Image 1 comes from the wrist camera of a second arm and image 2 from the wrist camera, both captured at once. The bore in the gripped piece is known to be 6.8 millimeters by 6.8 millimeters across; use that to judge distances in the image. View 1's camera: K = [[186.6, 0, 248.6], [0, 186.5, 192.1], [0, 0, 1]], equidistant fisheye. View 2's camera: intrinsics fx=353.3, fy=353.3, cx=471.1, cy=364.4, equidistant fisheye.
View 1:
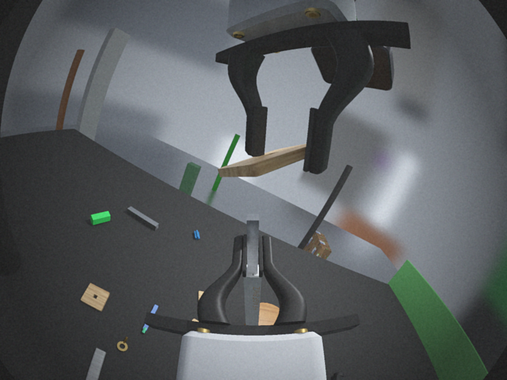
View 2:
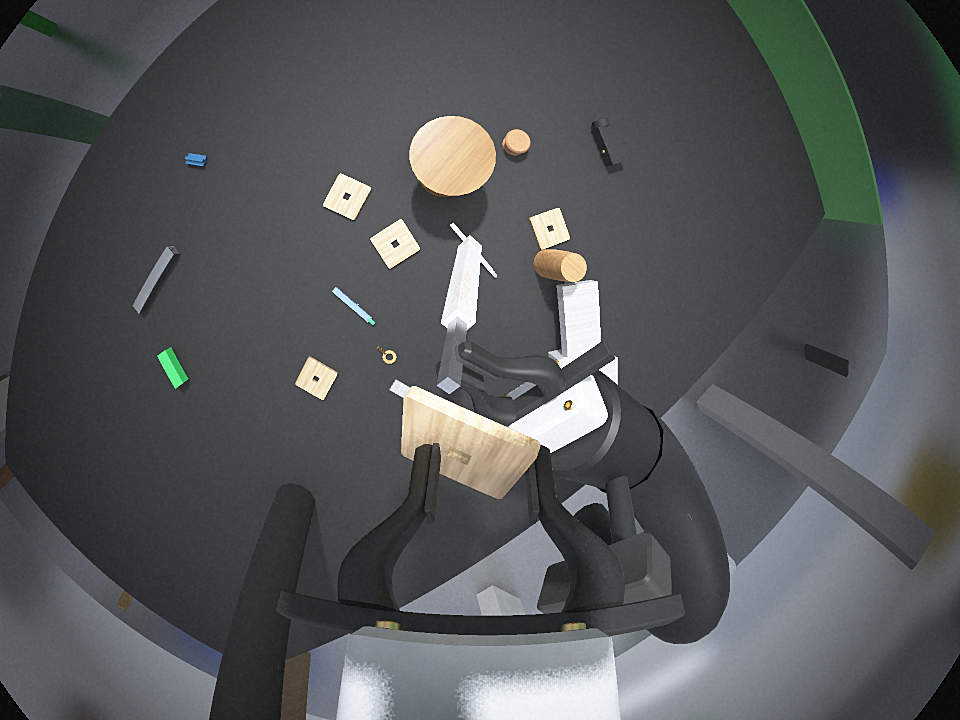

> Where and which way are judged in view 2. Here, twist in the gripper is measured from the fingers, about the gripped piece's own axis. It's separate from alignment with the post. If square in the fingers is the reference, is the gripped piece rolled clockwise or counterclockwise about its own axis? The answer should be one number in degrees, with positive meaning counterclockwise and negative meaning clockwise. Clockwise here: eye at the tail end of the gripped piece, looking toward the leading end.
-13

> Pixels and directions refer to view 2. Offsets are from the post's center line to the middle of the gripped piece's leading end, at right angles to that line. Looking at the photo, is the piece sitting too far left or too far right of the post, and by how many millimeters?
Too far right, 7.2 mm

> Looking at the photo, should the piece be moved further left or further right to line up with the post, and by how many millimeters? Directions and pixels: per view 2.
Further left, 7.2 mm

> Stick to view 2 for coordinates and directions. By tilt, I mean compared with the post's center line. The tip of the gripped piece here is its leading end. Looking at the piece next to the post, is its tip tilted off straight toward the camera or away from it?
Its tip is tilted off toward the camera.

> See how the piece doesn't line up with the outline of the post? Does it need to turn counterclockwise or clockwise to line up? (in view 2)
clockwise

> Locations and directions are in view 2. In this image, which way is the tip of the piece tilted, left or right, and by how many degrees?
Right, 18 degrees

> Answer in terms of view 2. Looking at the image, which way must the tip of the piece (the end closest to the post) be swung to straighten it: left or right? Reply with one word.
left

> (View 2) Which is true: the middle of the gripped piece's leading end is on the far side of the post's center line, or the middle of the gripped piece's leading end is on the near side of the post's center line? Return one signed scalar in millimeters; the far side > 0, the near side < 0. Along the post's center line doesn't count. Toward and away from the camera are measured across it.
-4.5

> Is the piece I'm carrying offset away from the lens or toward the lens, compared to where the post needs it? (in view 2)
It's offset toward the lens.
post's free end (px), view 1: [252, 217]
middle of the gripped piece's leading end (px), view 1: [271, 163]
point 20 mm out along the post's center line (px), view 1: [252, 179]
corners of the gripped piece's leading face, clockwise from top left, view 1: [219, 177], [278, 156], [330, 149], [256, 177]
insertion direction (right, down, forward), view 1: [0.01, 0.91, 0.40]
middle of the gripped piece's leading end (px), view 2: [464, 444]
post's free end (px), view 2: [448, 385]
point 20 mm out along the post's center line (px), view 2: [442, 428]
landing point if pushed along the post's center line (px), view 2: [469, 379]
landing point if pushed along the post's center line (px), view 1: [268, 220]
